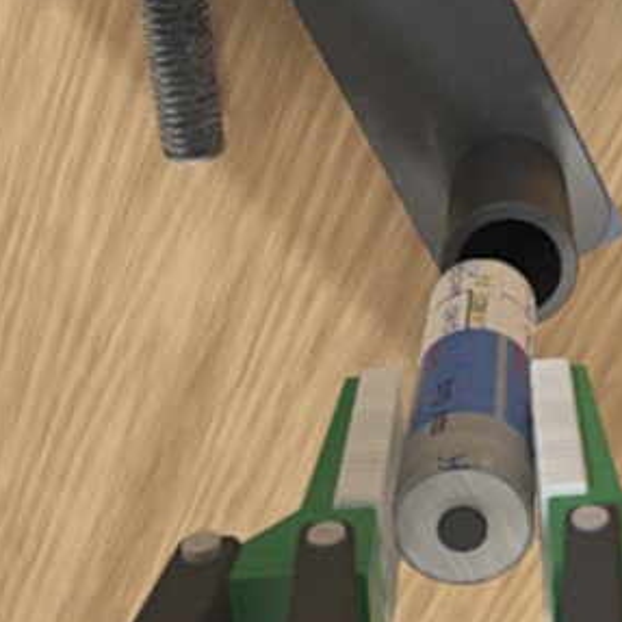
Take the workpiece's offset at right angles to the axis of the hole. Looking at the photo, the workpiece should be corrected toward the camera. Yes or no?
Yes
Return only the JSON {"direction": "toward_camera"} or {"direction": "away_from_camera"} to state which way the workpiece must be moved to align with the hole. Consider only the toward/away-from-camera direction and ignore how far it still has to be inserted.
{"direction": "toward_camera"}
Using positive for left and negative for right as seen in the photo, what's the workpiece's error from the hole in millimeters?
+5 mm
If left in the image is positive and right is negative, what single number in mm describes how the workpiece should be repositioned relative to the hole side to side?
-5 mm
